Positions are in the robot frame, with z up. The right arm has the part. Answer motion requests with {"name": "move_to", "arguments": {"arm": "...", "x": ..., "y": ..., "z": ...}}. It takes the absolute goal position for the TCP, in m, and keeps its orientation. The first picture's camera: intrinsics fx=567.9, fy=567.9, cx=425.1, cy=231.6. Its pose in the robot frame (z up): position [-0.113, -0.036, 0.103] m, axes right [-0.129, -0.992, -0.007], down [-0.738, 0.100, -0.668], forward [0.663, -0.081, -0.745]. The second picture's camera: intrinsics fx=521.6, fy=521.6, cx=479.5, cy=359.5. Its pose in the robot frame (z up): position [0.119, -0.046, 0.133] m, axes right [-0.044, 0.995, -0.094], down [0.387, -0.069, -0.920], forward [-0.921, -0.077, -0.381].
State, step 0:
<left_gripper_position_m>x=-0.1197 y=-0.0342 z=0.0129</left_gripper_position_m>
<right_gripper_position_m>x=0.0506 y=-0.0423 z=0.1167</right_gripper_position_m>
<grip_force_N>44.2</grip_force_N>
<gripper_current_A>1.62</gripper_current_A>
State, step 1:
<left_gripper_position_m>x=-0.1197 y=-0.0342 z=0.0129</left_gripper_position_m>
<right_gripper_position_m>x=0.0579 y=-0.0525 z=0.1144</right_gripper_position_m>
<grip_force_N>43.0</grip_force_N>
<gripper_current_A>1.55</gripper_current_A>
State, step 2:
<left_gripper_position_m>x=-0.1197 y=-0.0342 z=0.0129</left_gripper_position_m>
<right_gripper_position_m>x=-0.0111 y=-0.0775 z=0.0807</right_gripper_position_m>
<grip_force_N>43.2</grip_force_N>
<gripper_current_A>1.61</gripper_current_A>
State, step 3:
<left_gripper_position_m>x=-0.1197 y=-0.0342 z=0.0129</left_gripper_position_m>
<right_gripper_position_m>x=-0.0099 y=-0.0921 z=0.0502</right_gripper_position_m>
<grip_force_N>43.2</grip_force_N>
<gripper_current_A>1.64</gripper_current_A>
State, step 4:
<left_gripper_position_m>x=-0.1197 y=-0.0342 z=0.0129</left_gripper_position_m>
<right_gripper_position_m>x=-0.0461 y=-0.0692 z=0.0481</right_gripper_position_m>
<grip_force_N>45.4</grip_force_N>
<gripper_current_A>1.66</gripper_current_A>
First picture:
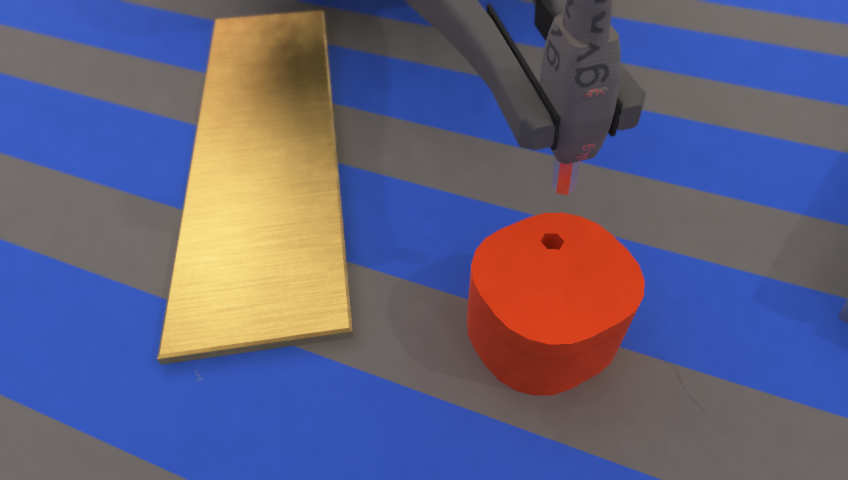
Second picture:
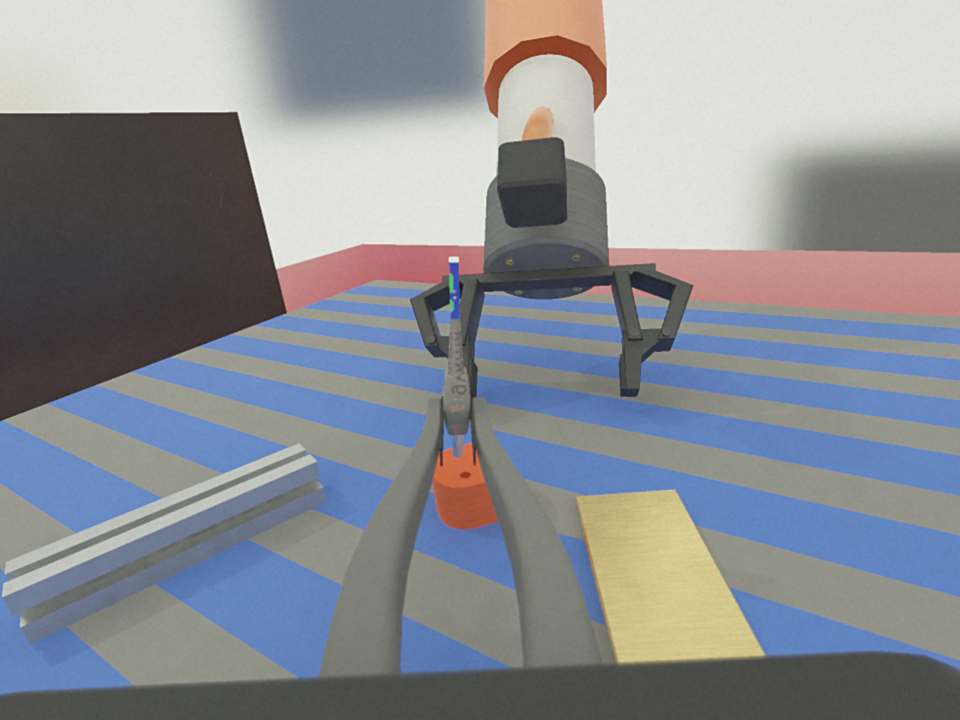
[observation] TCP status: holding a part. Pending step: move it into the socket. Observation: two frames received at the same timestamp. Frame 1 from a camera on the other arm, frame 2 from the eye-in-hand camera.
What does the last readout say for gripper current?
1.66 A

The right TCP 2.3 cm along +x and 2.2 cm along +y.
{"name": "move_to", "arguments": {"arm": "right", "x": -0.0231, "y": -0.0472, "z": 0.0481}}
